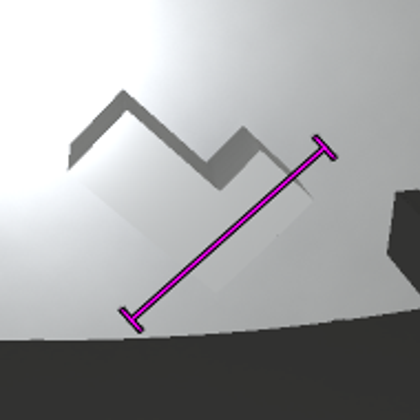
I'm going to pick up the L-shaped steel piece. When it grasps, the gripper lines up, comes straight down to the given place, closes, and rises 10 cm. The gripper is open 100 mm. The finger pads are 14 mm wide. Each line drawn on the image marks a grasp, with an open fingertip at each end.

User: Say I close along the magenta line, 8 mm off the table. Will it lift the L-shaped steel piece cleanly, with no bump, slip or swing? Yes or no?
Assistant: Yes
